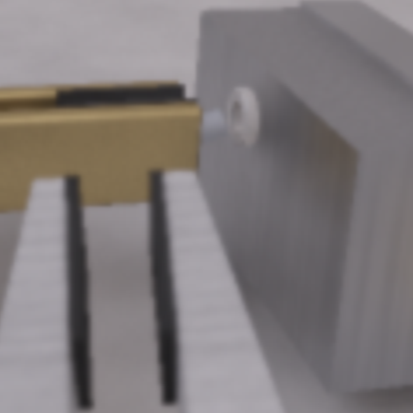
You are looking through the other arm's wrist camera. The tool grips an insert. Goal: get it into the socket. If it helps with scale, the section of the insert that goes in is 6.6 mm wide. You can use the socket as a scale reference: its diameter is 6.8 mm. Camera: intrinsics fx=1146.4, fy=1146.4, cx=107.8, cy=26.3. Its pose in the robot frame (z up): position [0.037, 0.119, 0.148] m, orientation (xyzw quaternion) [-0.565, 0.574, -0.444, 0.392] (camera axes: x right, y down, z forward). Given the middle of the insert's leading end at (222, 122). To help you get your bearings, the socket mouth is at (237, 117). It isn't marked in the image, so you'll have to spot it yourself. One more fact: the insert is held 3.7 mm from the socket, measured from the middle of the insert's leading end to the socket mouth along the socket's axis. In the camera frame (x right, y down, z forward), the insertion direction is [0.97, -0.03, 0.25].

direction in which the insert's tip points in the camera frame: [0.94, -0.31, 0.15]
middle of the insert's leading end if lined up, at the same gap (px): (222, 118)
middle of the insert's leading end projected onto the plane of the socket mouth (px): (236, 122)
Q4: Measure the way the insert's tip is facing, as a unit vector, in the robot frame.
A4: [0.19, -0.94, 0.29]
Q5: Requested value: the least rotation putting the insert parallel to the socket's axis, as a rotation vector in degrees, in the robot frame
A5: [17, 3, 0]
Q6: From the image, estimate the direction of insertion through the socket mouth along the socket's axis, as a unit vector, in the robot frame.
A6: [0.19, -0.98, 0.00]
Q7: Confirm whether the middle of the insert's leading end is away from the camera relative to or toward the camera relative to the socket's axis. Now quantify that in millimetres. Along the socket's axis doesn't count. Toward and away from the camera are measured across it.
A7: Can't tell exactly from this view: somewhere between 6.0 mm toward and 4.0 mm away. A closer look or another angle would help.
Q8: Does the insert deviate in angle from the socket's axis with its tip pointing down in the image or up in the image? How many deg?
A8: Hard to tell from this view: somewhere between 44° up and 12° up. A closer look or another angle would help.
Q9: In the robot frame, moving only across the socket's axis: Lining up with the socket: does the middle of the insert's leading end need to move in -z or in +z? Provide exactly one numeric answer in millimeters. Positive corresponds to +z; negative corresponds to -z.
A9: 1.2
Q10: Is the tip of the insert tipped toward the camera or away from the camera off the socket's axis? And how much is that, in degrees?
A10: Can't tell exactly from this view: probably between 25° toward and 7° away. A closer look or another angle would help.
